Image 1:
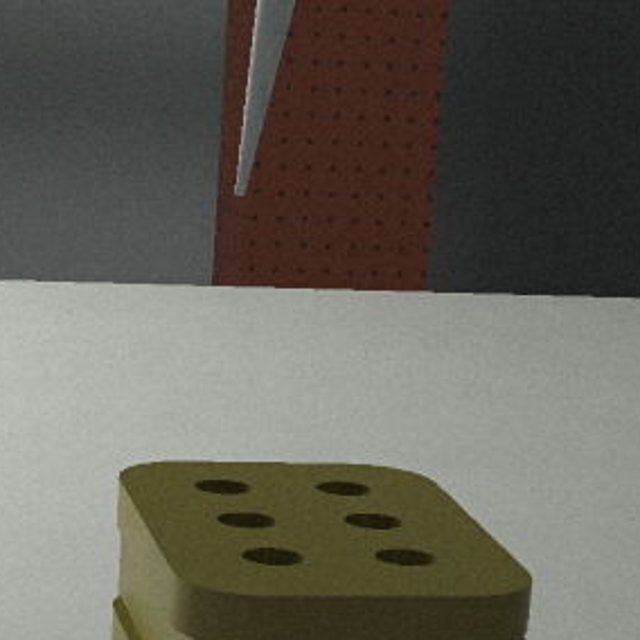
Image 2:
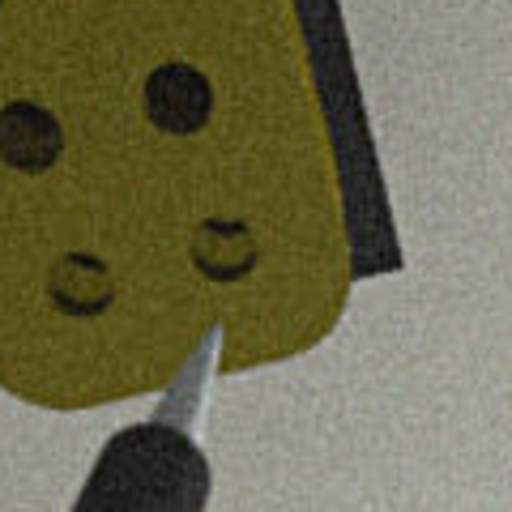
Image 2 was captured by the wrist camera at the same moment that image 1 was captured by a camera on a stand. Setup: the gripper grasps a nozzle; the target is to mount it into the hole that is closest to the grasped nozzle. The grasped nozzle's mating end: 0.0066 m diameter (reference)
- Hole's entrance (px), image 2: [223, 249]

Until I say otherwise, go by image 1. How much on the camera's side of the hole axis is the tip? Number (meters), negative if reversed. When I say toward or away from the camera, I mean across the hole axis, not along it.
+0.0046

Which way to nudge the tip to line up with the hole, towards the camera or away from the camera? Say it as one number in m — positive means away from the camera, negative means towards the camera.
+0.0046
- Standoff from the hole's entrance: 0.0446 m
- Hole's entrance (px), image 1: [223, 487]
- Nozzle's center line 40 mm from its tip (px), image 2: [150, 485]
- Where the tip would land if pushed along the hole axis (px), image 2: [221, 212]
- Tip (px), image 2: [216, 331]
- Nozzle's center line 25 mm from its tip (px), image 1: [272, 21]

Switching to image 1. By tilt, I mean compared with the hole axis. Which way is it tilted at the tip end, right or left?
left
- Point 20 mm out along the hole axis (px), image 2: [222, 299]
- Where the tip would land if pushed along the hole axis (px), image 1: [222, 494]
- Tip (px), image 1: [239, 195]
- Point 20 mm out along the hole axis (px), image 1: [230, 357]
